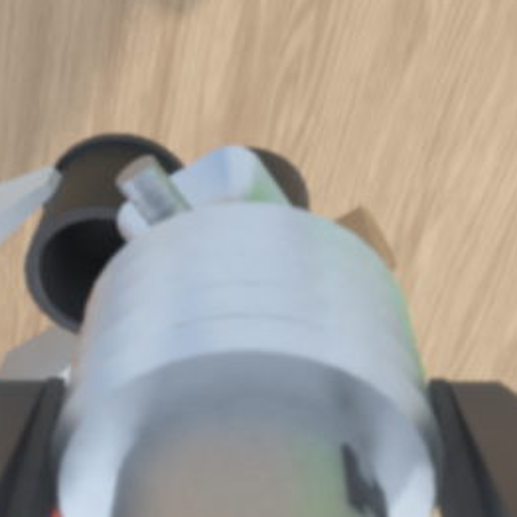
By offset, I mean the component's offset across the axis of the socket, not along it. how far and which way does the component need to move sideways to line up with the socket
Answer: 20.8 mm left

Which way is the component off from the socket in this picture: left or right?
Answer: right

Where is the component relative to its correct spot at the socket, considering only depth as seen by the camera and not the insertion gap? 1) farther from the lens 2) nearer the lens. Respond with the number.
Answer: 2

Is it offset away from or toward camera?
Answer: Toward

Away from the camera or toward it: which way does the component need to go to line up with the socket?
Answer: away
